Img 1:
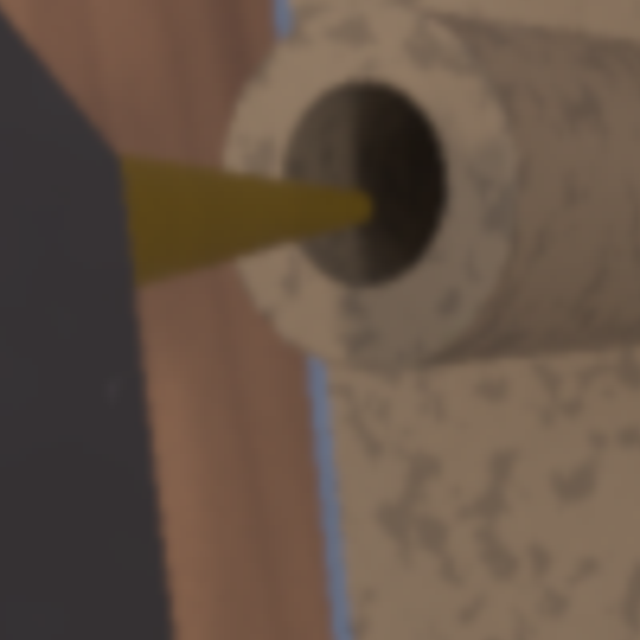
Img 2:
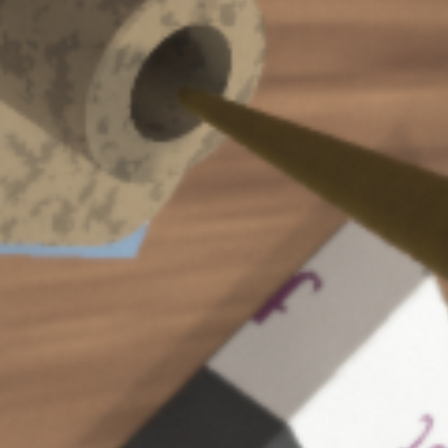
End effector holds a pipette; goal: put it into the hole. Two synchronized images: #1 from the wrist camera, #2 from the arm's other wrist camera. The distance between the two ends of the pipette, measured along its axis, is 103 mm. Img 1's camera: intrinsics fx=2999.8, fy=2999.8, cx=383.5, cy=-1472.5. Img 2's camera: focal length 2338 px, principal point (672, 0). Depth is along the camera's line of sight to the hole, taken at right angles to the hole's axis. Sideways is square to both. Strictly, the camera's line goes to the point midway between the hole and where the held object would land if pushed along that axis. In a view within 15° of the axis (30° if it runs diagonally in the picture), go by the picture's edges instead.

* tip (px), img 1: (357, 207)
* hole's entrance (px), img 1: (363, 182)
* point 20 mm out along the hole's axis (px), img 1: (189, 176)
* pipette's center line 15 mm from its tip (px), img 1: (203, 217)
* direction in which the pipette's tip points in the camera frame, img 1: [0.48, 0.41, 0.78]
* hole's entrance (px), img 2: (181, 83)
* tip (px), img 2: (185, 95)
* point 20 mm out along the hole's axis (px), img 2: (369, 201)
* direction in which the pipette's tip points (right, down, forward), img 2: [-0.78, -0.31, 0.54]
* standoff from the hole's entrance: 2 mm
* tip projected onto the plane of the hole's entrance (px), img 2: (168, 85)
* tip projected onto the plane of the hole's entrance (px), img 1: (371, 207)

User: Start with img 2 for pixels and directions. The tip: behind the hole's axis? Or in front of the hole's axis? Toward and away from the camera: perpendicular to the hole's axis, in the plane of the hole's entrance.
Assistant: in front

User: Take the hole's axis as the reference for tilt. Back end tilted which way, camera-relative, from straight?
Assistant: Toward the camera.

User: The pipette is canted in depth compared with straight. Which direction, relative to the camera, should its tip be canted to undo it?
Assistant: Toward the camera

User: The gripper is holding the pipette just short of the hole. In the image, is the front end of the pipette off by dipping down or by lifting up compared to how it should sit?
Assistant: down

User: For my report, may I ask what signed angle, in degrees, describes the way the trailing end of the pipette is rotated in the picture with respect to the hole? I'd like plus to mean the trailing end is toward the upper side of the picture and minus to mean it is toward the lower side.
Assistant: +5°

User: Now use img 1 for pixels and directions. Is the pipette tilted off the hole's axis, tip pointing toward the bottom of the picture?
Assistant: no

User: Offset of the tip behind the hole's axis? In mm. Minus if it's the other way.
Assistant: 0
